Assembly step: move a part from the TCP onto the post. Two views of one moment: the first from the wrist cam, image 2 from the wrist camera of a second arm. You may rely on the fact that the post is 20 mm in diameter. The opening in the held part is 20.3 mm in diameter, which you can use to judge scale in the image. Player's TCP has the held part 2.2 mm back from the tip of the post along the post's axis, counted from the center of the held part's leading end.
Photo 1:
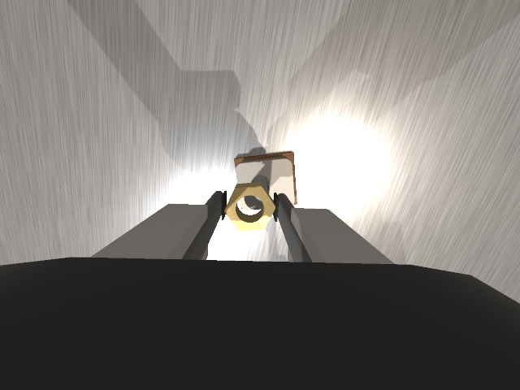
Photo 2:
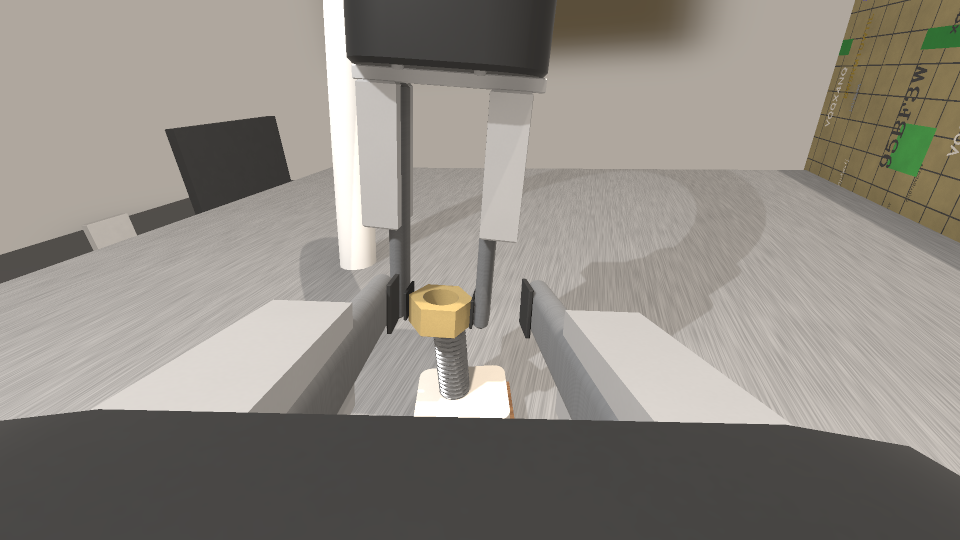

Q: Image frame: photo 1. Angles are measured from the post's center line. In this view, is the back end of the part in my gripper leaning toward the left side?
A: No

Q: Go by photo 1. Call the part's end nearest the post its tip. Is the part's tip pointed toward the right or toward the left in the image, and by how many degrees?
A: Toward the left, 5°

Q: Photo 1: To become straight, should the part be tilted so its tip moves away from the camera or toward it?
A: It should be tilted so its tip moves toward the camera.

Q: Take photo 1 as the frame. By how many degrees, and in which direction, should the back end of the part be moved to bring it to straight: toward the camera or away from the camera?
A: 4°, away from the camera

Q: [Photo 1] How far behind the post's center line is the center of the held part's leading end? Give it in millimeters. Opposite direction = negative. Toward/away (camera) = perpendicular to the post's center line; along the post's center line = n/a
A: 4.1

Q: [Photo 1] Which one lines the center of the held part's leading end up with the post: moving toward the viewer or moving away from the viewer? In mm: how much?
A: toward, 4.1 mm

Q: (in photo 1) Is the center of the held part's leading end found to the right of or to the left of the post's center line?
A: left
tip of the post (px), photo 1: (256, 198)
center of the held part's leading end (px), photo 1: (250, 202)
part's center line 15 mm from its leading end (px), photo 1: (250, 208)
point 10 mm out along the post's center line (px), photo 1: (254, 202)
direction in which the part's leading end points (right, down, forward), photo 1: [-0.04, -0.23, 0.97]
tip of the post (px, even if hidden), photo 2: (448, 323)
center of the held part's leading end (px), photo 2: (440, 322)
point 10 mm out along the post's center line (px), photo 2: (447, 309)
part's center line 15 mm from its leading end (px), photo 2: (441, 300)
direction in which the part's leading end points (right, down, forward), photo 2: [-0.07, 0.91, 0.41]
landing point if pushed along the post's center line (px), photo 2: (440, 326)
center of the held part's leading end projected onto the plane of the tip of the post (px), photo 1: (250, 201)

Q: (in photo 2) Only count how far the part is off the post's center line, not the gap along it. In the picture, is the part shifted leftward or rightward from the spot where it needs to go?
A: It's shifted leftward.

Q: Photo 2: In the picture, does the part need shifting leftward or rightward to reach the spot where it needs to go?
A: It needs shifting rightward.
